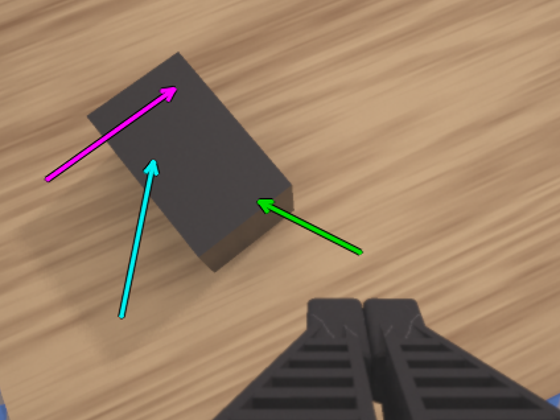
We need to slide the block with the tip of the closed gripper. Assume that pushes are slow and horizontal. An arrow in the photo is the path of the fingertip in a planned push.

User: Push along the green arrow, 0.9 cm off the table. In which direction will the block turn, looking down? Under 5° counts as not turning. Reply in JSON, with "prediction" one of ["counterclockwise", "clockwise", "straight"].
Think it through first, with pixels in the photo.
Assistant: The push goes from [359, 252] to [260, 201].
In the photo, it goes mostly left.
The center of mass is at [197, 166]. Projected to the push's height, it's at [200, 172].
The push's line passes through the center of mass.
Pushing left, through the center of mass, slides it with almost no turn.
Answer: {"prediction": "straight"}
